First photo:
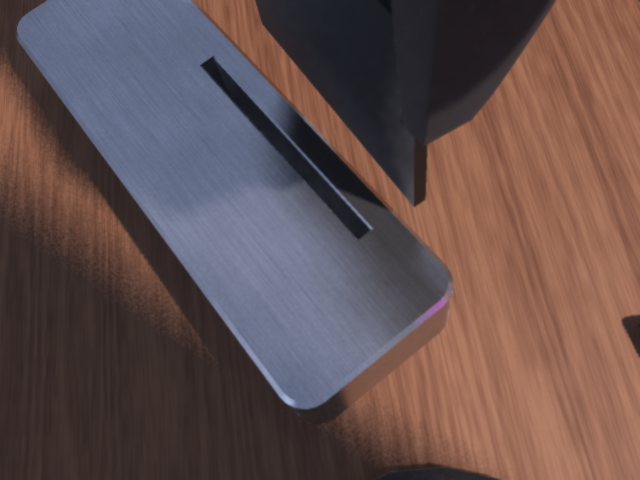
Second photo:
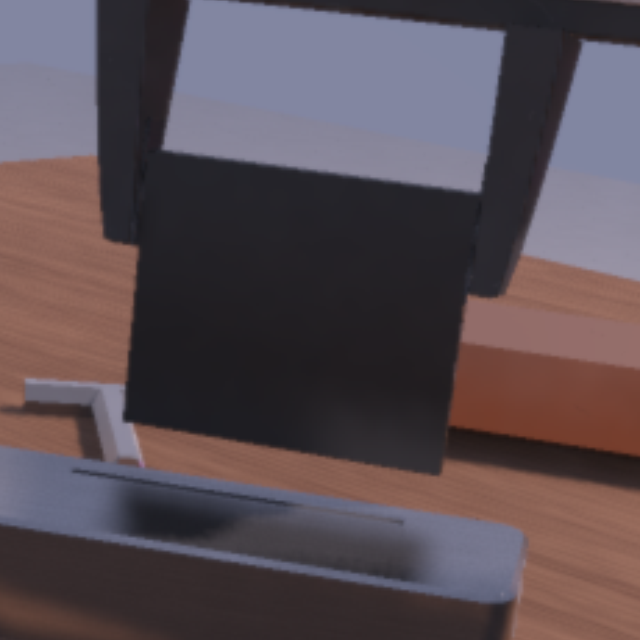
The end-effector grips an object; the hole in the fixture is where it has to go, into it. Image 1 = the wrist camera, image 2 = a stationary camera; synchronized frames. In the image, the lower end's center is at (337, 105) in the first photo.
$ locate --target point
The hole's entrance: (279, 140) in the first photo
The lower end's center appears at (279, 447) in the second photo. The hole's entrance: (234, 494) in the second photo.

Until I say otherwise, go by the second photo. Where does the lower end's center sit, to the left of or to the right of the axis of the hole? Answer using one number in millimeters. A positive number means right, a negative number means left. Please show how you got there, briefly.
Lower end at (279, 447), hole at (234, 494)
Gap along the axis ≈ 6.3 mm
Pushed straight in, it lands at (275, 478)
Its miss has a component of 38.7 px right
Scale that way ≈ 5.31 px/mm
Offset = 38.7 / 5.31 = 7.3 mm
Answer: 7.3
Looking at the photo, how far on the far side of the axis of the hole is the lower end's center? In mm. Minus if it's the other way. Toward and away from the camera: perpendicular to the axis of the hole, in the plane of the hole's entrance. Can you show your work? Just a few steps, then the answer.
The second photo: lower end at (279, 447), hole at (234, 494)
The first photo: lower end at (337, 105), hole at (279, 140)
Let g be the gap along the axis, d the offset away from the second photo's camera, and s the offset to the right in the second photo
s ≈ 7.3 mm
In the second photo it looks 9.8 mm out along the axis: 0.96 g + 0.29 d = 9.8
In the first photo it looks 15.0 mm across the axis (right is positive): 0.88 d + 0.48 s = 15.0
Solving: g = 6.3 mm, d = 13.1 mm
Answer: 13.1
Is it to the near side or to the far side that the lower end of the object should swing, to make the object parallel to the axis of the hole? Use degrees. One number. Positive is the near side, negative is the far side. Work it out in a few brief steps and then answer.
If it were straight, the object would be seen about 74° from end-on
It's seen about 74° from end-on
Its back end leans 74 - 74 = 0°
Answer: 0
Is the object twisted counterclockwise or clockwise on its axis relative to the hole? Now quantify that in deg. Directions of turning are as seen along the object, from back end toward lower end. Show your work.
Across its lower end, its midline runs from (124, 420) to (440, 475)
Matched to the hole, that would run from (121, 423) to (442, 471)
So it's rolled about 4° clockwise
Answer: Clockwise, 4°
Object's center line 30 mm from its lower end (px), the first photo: (320, 13)
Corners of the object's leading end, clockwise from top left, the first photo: (262, 24), (272, 18), (425, 200), (414, 207)
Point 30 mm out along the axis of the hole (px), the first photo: (252, 59)
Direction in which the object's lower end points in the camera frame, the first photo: [0.13, 0.40, 0.91]
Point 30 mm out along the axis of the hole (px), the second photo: (252, 337)
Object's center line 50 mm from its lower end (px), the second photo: (310, 185)
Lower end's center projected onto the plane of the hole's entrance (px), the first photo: (340, 120)
